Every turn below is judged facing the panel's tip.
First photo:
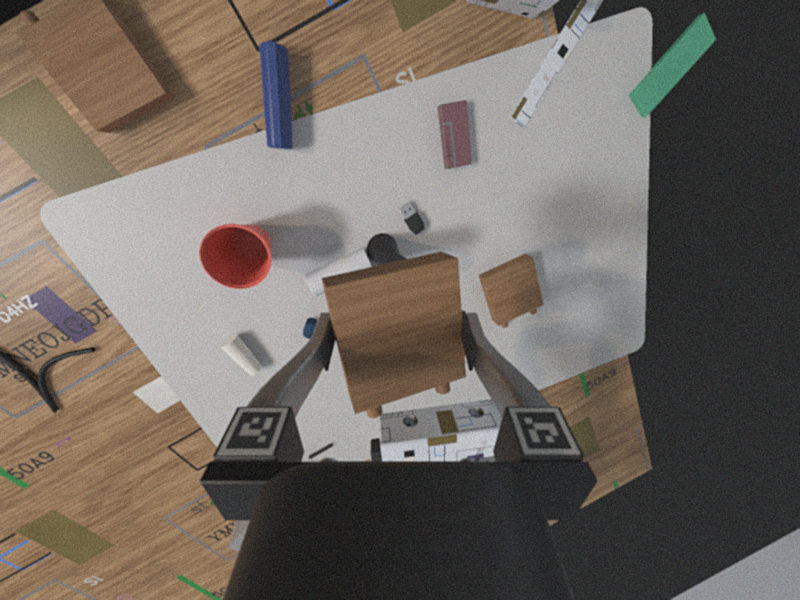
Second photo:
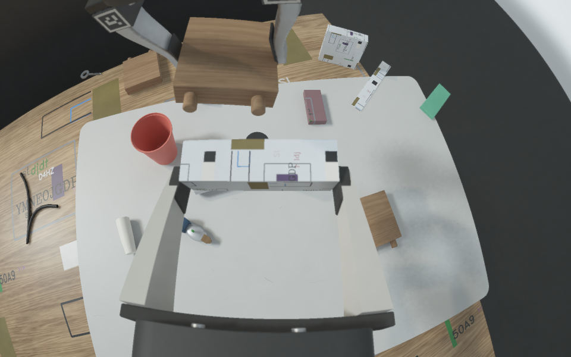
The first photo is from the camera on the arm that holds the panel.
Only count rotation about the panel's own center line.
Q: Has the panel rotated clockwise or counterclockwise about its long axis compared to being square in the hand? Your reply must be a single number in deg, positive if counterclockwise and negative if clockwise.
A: -19
